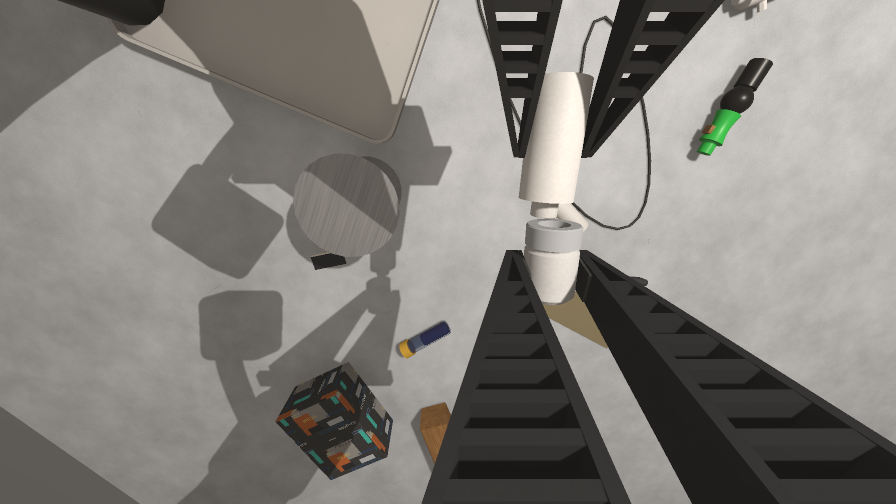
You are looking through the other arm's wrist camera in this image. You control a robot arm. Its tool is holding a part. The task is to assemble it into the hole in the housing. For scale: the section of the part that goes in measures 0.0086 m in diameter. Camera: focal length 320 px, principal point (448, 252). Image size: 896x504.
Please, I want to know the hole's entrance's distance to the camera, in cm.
10.3 cm
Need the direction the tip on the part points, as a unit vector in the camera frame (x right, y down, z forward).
[-0.05, 0.96, 0.29]
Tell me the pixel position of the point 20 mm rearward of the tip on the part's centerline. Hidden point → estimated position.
(551, 152)
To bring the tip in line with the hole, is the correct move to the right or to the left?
right
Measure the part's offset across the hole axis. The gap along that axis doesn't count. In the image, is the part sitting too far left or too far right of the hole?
Left
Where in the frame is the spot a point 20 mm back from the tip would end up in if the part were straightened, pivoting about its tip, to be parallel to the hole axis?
(549, 152)
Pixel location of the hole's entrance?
(554, 224)
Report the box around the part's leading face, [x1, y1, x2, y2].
[530, 213, 556, 218]
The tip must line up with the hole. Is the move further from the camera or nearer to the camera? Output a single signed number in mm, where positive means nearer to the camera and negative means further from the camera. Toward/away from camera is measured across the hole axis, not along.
8.6
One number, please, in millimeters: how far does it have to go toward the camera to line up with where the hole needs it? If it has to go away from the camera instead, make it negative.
+8.6 mm
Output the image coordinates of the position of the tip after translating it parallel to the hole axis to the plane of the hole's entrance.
(543, 217)
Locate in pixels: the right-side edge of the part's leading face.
(556, 217)
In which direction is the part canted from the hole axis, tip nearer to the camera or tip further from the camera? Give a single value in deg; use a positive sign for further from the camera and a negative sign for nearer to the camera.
-2
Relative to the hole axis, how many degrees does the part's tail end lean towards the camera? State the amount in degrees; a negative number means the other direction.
-2
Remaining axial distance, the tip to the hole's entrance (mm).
0.6 mm
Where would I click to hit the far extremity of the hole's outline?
(554, 220)
